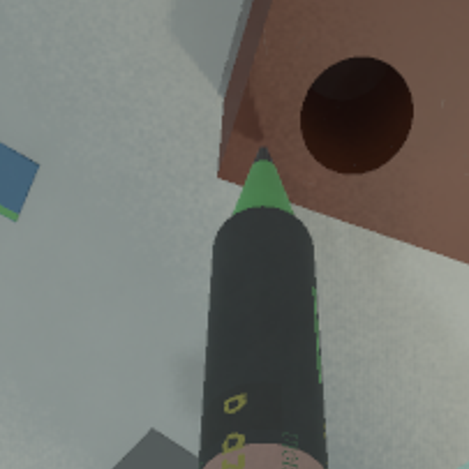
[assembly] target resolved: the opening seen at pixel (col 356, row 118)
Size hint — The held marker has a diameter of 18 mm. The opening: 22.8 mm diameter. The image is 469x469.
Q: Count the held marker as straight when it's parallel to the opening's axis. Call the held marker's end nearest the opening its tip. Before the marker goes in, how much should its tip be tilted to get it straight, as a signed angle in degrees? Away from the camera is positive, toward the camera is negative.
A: +2°
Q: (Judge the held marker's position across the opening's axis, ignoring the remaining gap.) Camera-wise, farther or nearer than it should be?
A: Farther
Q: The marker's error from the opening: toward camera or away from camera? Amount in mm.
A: Away from camera, 2.6 mm.
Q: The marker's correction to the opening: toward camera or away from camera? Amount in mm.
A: Toward camera, 2.6 mm.
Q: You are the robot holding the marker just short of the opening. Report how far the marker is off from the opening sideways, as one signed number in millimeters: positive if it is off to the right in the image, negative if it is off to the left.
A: -19.2 mm
